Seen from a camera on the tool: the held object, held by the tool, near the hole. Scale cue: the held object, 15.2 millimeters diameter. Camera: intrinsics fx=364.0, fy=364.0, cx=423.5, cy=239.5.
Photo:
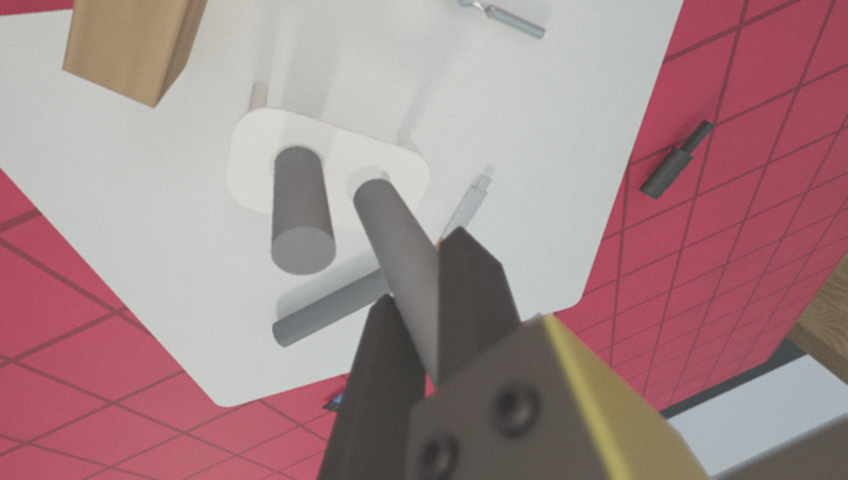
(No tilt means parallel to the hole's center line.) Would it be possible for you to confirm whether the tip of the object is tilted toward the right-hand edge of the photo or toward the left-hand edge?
It is tilted toward the left-hand edge.
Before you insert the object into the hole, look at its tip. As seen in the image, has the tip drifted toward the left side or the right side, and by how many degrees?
The left side, 4.9 degrees
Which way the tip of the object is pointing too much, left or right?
It points too much to the left.
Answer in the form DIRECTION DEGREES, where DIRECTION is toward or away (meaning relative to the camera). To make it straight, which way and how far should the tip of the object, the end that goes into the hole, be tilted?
toward 2.9
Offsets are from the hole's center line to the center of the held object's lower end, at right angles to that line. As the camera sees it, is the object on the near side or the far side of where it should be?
the near side
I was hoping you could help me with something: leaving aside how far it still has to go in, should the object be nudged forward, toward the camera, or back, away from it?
back
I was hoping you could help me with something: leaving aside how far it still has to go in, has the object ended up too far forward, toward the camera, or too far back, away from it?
forward
